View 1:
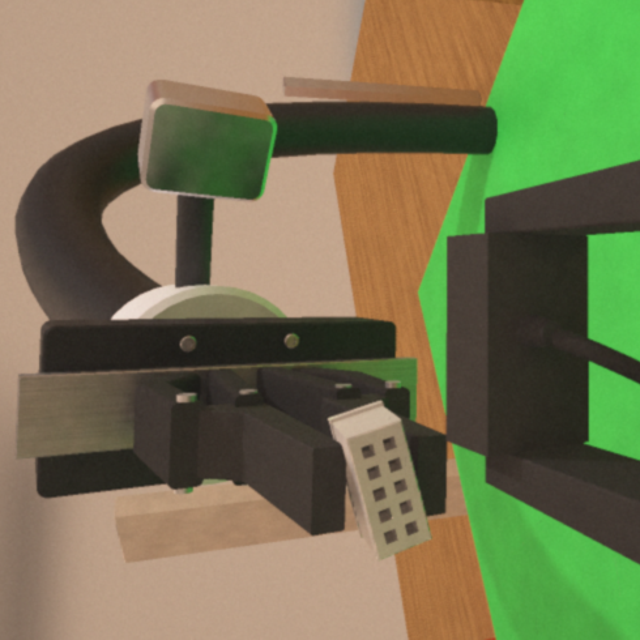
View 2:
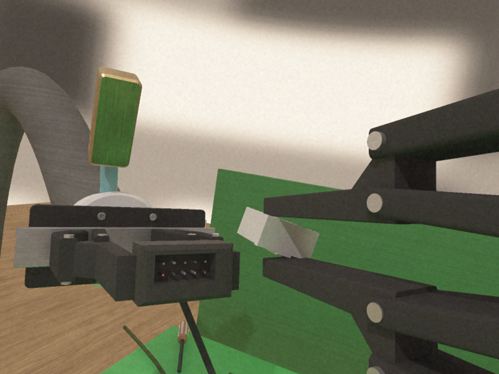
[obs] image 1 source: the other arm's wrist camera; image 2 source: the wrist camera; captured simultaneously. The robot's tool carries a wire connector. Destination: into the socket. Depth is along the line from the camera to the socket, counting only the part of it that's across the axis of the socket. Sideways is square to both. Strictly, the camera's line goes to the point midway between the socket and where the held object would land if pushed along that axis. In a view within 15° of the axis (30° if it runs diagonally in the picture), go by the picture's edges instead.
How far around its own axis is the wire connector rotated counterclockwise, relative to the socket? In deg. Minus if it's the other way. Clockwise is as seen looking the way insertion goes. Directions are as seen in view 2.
-15
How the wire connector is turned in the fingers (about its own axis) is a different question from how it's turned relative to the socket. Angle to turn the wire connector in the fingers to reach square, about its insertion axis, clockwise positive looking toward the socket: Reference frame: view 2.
-16°
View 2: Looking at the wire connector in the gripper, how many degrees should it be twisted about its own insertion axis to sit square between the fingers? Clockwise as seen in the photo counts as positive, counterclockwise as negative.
-16°
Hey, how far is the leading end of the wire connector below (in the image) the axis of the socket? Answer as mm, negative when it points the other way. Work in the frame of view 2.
-23.1
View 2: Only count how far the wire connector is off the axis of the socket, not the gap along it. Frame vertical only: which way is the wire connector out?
Toward the top
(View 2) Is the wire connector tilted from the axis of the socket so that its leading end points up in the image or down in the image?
Up
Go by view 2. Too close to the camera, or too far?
Too far.
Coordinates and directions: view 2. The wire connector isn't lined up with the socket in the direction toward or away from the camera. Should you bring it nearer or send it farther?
Nearer
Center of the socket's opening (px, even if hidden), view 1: [482, 325]
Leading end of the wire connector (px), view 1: [390, 490]
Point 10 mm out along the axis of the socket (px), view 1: [456, 322]
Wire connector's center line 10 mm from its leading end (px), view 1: [378, 476]
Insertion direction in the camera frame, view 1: [0.52, -0.03, -0.85]
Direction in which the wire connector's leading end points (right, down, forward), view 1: [0.35, -0.03, -0.94]
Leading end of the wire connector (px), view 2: [265, 227]
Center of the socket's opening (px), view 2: [186, 268]
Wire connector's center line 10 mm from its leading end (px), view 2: [278, 233]
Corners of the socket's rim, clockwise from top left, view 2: [155, 255], [216, 253], [214, 281], [153, 286]
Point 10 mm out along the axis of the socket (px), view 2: [196, 273]
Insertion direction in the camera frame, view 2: [-0.50, 0.04, 0.86]
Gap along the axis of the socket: 6.9 mm
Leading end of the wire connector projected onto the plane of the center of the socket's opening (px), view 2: [256, 226]
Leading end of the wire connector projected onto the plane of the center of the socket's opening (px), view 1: [406, 499]
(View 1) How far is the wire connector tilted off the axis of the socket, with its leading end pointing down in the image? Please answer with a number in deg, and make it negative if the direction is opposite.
4
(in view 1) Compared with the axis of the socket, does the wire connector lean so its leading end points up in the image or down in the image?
Down
